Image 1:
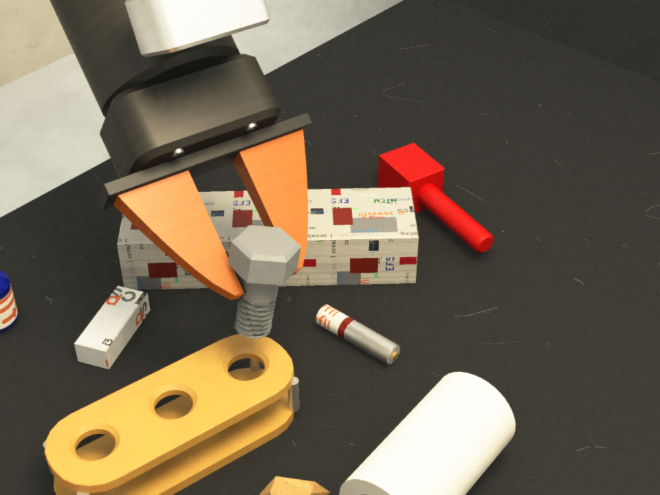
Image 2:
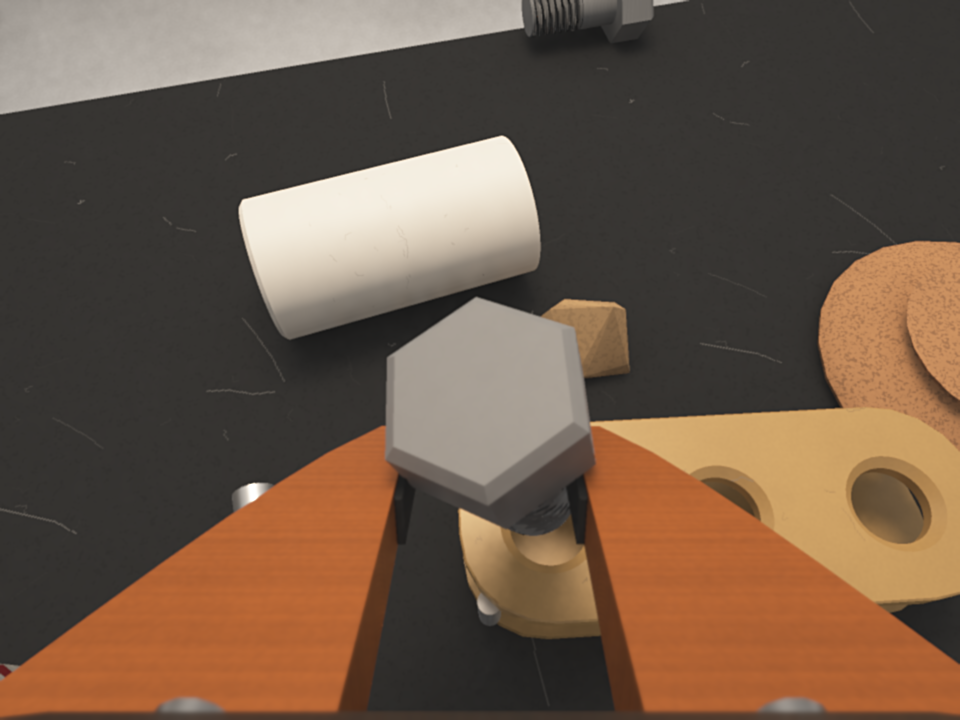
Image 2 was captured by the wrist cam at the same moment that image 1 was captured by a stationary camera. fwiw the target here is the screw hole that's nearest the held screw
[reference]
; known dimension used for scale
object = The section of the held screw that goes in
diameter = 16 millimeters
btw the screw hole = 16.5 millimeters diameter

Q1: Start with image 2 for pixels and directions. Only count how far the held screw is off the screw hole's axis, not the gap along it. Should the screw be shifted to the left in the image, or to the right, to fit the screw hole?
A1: It should be shifted to the right.
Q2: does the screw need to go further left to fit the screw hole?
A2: no
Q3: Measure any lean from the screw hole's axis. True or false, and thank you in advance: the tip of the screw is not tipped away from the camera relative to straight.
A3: False
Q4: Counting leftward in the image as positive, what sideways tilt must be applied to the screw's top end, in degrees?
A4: -11°
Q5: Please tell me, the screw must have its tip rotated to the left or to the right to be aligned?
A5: To the left.
